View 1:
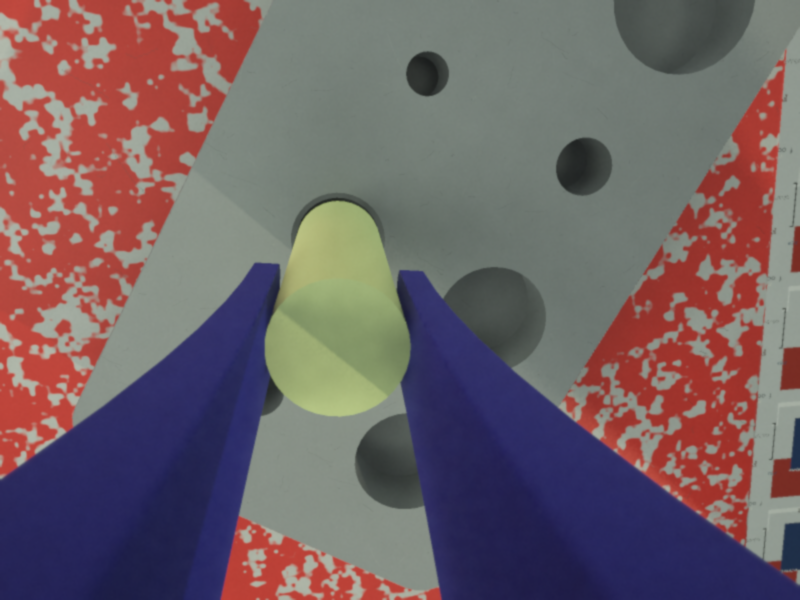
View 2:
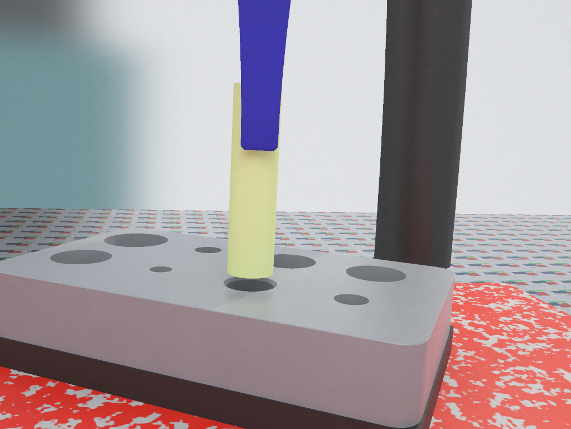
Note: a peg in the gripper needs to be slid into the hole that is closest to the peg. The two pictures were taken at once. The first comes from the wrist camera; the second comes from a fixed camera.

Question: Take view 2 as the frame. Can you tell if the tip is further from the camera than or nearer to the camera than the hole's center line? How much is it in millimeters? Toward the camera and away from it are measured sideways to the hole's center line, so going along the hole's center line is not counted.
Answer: further, 0.1 mm
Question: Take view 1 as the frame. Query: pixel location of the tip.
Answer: (338, 242)
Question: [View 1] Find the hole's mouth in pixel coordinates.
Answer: (338, 239)
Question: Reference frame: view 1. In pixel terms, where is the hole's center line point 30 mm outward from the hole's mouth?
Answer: (338, 261)
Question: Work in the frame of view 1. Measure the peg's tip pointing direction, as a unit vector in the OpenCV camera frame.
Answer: [-0.08, -0.26, 0.96]
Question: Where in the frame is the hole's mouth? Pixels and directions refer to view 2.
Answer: (250, 283)
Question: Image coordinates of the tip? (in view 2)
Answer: (250, 272)
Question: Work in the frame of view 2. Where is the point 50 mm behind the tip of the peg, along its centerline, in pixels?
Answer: (254, 171)
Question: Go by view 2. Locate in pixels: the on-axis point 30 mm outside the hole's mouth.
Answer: (252, 224)
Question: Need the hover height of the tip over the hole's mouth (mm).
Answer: 5.8 mm
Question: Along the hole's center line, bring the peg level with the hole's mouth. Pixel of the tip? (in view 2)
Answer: (249, 283)
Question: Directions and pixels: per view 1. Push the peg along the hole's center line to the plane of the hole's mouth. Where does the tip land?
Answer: (338, 238)
